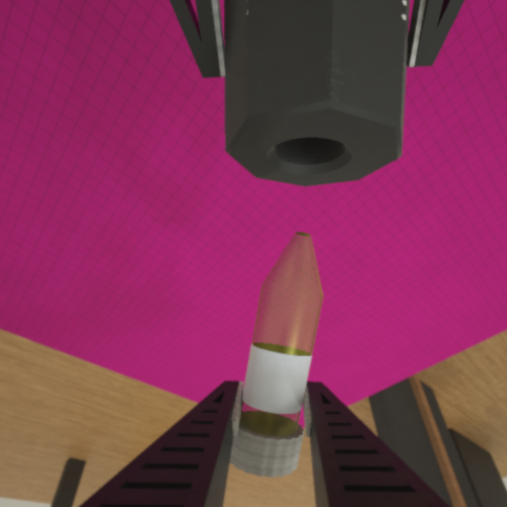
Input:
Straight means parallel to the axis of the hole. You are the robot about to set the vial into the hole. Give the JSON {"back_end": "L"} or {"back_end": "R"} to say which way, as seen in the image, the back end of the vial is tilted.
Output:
{"back_end": "L"}
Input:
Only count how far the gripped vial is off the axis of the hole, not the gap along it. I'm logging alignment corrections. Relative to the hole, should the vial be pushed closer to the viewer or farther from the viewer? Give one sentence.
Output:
It should be pushed closer to the viewer.
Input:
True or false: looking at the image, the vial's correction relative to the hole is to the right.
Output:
True
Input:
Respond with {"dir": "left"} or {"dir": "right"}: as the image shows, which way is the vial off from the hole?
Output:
{"dir": "left"}
